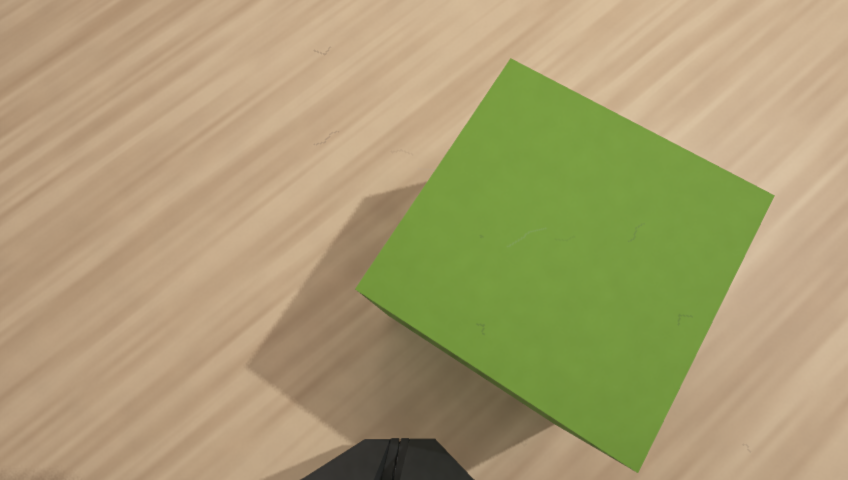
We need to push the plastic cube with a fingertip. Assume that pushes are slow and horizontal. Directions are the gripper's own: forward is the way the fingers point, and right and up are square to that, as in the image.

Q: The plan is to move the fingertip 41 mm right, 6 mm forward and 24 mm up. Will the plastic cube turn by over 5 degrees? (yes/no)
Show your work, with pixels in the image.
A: The push goes from [400, 452] to [559, 346].
In the image, it goes mostly right.
The center of mass is at [536, 269]. Projected to the push's height, it's at [523, 281].
The push's line passes below the center of mass.
Pushing right, below the center of mass, turns it counterclockwise.
Answer: yes
